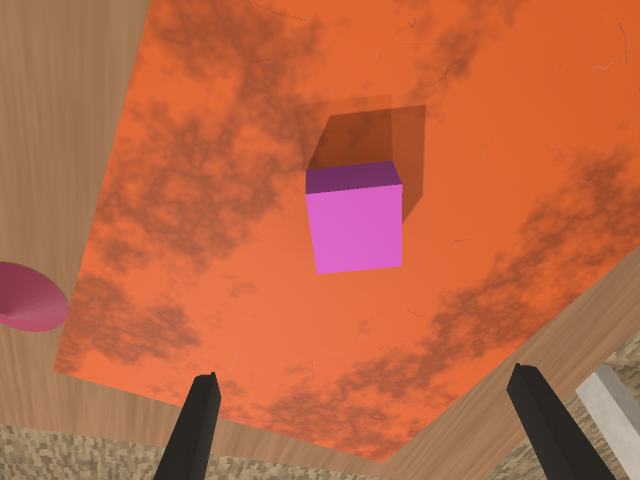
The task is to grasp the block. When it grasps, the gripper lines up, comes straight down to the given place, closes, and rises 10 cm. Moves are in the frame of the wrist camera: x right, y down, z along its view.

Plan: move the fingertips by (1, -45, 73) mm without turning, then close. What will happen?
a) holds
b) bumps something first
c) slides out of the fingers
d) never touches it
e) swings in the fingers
a

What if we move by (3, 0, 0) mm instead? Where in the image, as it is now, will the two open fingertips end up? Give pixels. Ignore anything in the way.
(231, 384) and (523, 376)

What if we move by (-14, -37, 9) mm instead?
(174, 237) and (442, 229)

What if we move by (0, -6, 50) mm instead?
(250, 321) and (446, 315)

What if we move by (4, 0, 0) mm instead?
(235, 384) and (527, 376)

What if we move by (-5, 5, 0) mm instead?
(199, 406) and (491, 398)

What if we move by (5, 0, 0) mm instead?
(237, 384) and (529, 376)

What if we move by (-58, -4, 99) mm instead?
(152, 304) and (299, 300)
